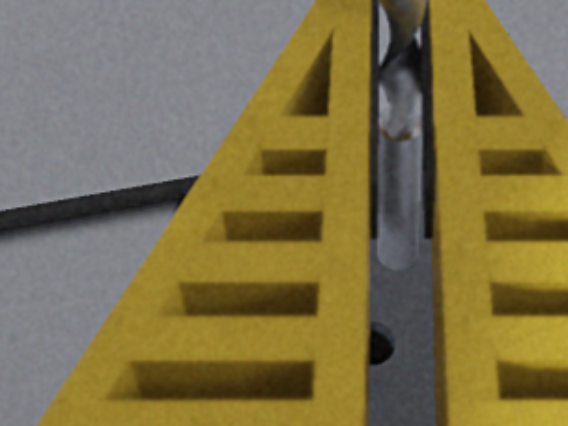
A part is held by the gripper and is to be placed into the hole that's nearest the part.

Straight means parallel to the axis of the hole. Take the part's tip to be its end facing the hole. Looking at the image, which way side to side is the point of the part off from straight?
Right

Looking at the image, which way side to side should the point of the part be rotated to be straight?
Left

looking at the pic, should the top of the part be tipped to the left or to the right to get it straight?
right

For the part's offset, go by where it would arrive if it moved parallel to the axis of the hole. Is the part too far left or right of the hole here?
right

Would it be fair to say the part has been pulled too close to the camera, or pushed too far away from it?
pushed

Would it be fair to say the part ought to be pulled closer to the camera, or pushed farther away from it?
pulled
